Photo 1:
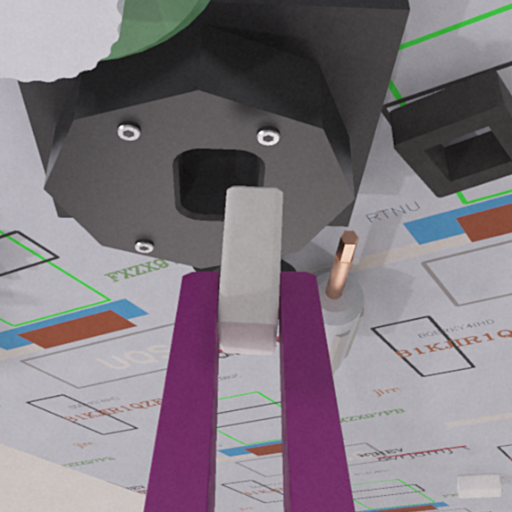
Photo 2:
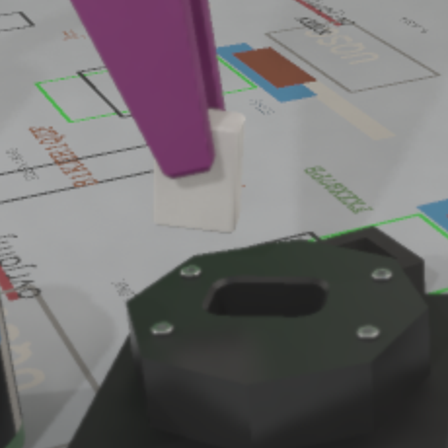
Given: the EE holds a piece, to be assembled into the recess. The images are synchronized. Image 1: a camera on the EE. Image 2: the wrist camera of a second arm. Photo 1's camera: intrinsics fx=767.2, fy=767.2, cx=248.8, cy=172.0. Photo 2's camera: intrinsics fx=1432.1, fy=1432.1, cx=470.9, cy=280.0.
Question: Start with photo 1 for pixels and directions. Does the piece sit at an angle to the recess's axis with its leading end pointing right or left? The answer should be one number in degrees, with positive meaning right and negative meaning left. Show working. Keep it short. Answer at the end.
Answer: Leading end at (255, 207)
20 mm back along its center line: (248, 316)
If it were straight, that would be at (254, 310)
The difference has a component of 5.1 px left
At about 6.08 px/mm, that's 5.1 / 6.08 = 0.8 mm
Its back end leans asin(0.8 / 20) = 2° that way, so its leading end points right
Final answer: 2
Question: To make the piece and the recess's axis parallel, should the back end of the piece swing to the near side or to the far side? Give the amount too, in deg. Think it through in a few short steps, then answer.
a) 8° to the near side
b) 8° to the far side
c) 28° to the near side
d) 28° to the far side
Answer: If it were straight, the piece would be seen about 57° from end-on
It's seen about 65° from end-on
Its back end leans 65 - 57 = 8° to the far side, so its leading end points to the near side
Final answer: a
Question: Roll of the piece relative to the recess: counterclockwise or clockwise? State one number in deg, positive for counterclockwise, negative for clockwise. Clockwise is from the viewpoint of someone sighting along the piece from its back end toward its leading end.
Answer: 3
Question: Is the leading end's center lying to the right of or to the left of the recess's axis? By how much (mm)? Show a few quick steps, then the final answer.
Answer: Leading end at (255, 207), recess at (218, 187)
Gap along the axis ≈ 14.4 mm
Pushed straight in, it lands at (255, 143)
Its miss has a component of 35.8 px right
Scale that way ≈ 5.08 px/mm
Offset = 35.8 / 5.08 = 7.0 mm
Final answer: right, 7.0 mm
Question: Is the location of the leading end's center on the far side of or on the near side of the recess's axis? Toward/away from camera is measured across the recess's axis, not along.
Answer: near side
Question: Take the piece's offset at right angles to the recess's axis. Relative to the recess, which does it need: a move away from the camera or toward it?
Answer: away
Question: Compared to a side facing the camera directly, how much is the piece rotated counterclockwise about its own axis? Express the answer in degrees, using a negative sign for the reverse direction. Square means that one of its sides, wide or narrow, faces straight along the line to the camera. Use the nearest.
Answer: 1
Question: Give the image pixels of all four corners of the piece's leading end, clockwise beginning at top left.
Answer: (230, 185), (279, 188), (277, 226), (232, 224)
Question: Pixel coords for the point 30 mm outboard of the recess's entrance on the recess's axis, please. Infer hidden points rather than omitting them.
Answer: (213, 323)
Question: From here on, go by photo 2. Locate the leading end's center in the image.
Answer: (196, 220)
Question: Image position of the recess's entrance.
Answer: (266, 295)
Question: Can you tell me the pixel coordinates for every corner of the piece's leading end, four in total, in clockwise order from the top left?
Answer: (162, 206), (237, 215), (231, 233), (154, 224)
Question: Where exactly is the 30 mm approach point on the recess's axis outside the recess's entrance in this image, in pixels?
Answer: (255, 166)
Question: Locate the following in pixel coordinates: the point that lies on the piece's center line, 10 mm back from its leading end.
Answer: (198, 178)
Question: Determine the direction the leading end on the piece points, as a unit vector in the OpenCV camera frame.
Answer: [-0.13, 0.86, 0.50]
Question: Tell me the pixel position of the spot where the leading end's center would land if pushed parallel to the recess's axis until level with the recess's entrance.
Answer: (203, 280)
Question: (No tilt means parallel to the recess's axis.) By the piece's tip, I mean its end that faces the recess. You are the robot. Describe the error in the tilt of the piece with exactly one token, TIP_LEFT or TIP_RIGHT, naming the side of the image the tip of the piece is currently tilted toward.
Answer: TIP_LEFT
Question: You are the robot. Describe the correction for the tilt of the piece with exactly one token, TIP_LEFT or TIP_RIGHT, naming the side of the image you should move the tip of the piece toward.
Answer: TIP_RIGHT
